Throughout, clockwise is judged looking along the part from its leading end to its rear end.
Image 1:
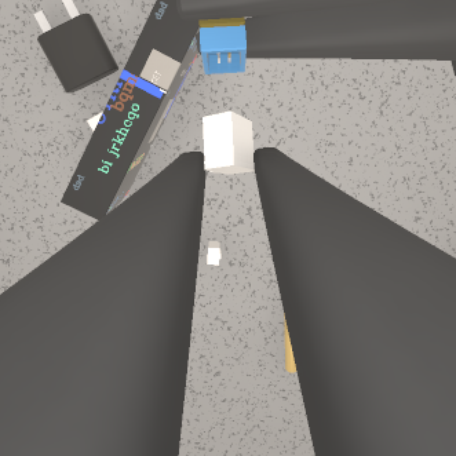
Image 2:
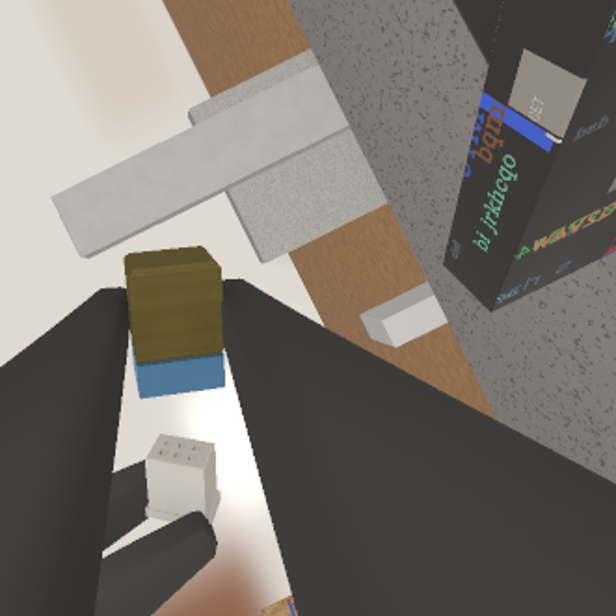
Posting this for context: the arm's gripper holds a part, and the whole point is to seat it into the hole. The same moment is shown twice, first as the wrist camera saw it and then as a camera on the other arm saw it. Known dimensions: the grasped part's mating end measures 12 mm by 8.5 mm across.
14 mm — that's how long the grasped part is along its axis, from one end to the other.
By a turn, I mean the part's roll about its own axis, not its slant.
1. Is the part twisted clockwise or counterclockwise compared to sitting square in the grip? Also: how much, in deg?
clockwise, 28.3 deg
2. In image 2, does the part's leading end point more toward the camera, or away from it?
toward
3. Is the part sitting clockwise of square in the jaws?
yes
